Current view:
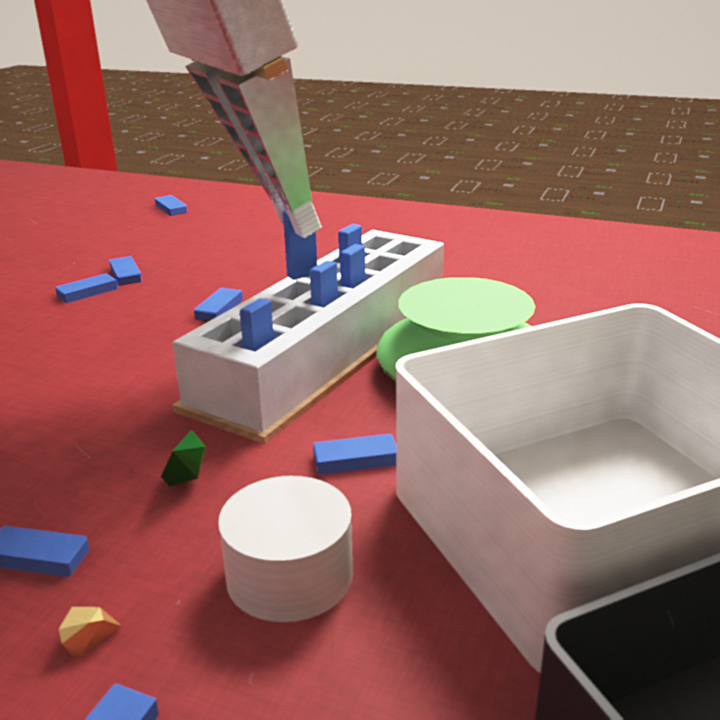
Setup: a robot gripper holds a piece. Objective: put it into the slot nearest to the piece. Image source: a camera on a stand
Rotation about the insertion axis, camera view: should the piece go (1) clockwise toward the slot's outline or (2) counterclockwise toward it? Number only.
2

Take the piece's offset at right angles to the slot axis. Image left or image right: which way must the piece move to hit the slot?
Image left

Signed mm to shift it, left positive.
5 mm
